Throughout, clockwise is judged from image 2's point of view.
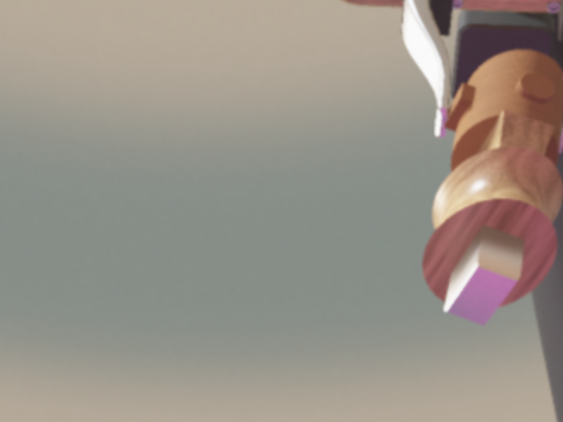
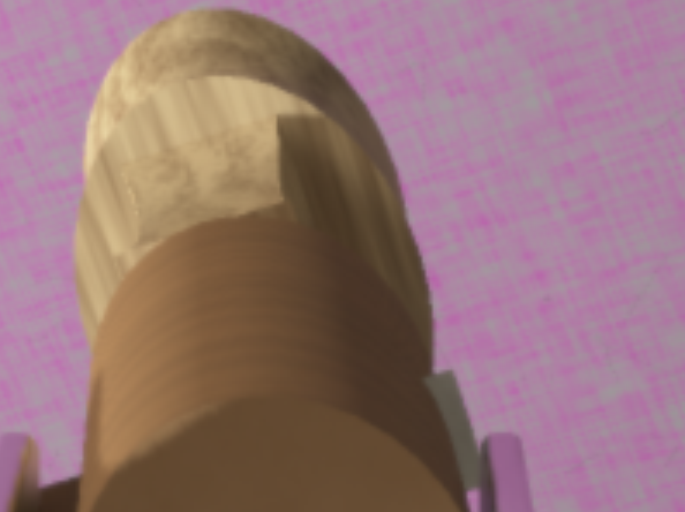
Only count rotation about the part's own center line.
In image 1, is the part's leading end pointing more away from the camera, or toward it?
Toward
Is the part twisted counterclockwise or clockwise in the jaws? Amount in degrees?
Counterclockwise, 17 degrees
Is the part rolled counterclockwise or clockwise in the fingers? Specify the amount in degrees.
Counterclockwise, 17 degrees
